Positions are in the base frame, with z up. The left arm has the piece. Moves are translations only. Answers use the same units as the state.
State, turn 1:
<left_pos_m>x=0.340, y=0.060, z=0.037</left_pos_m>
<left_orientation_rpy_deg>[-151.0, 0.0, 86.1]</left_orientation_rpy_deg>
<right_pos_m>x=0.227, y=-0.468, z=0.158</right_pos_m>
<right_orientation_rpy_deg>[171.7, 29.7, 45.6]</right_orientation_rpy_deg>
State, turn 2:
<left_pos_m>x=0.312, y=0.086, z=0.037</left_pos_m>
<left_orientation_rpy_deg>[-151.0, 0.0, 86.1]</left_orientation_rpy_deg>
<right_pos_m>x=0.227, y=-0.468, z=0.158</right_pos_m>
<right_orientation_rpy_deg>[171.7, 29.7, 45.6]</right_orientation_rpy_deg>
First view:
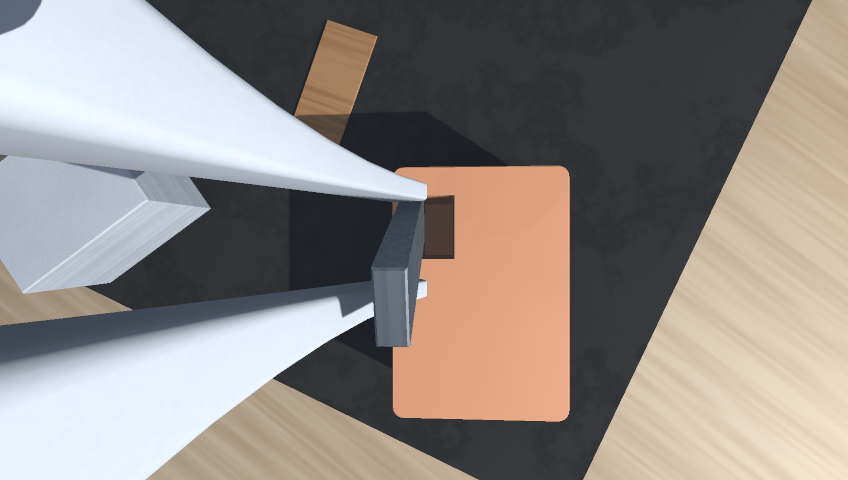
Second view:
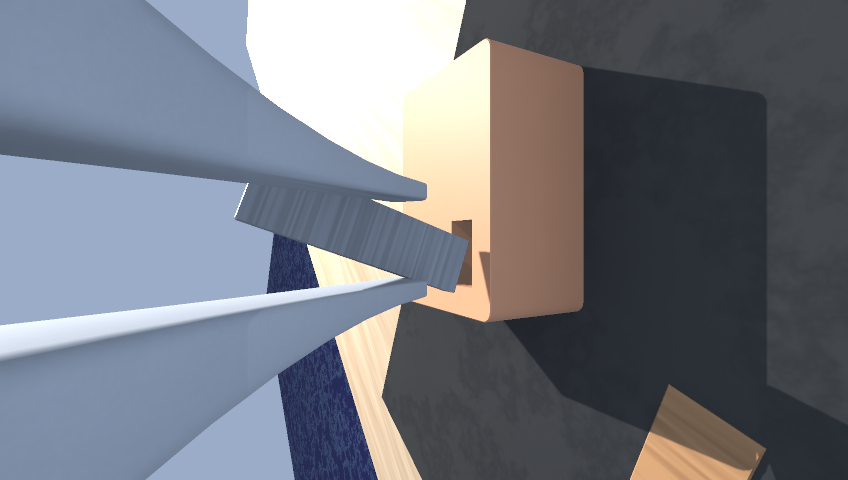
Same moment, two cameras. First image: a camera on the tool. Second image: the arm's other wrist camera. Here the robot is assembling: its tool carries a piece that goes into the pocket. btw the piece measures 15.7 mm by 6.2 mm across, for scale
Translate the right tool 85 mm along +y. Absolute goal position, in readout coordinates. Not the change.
x=0.227, y=-0.383, z=0.158
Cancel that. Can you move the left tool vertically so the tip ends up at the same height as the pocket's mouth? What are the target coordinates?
x=0.312, y=0.086, z=0.031
